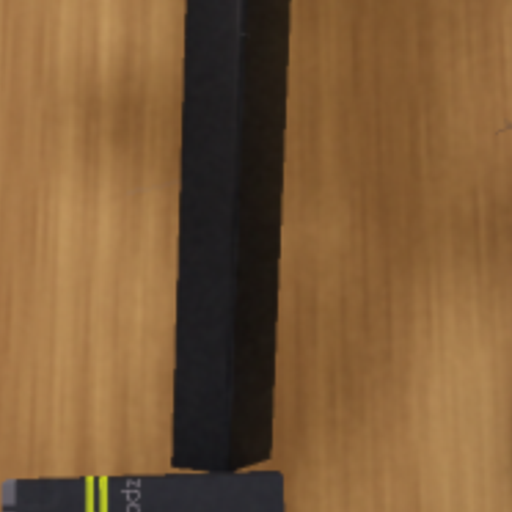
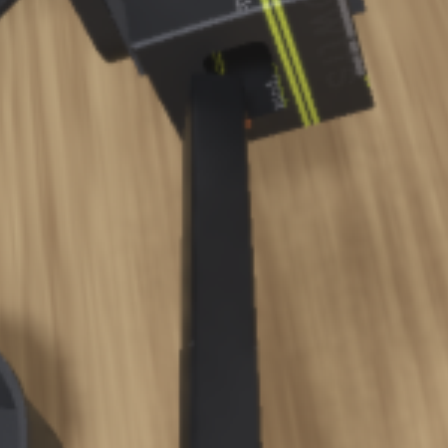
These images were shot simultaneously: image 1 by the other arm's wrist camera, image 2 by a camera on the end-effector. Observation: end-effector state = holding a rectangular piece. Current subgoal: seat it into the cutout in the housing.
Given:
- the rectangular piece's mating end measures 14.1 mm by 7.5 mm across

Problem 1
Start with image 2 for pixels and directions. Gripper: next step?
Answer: Swing the rectangular piece's back end 6° right and 12° away from the camera, pivoting on its tip. Roll it 24° counterclockwise, as seen from its back end. Shift the rectangular piece 5.8 mm right and 2.9 mm towards the camera. Then push it straight in.
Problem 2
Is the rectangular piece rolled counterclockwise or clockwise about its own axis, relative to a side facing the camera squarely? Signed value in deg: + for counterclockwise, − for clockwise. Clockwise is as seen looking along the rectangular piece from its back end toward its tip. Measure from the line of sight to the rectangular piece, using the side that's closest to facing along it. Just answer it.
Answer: -8
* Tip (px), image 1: (222, 462)
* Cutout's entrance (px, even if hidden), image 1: (171, 478)
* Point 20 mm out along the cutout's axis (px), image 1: (167, 312)
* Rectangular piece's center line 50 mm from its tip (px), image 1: (238, 34)
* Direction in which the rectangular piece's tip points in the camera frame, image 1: [-0.04, 0.99, 0.13]
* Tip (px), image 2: (212, 112)
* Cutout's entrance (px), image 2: (246, 83)
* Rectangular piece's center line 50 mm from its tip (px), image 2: (217, 392)
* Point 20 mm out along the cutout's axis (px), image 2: (271, 192)
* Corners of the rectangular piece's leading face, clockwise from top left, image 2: (191, 72), (244, 76), (231, 151), (182, 146)
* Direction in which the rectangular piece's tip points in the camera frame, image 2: [0.01, -0.82, 0.57]
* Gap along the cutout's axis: 1.8 mm
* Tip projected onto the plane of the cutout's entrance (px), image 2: (210, 103)
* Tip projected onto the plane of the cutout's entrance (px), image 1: (223, 477)
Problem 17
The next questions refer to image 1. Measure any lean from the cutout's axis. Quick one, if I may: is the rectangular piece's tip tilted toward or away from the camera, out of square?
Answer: Away
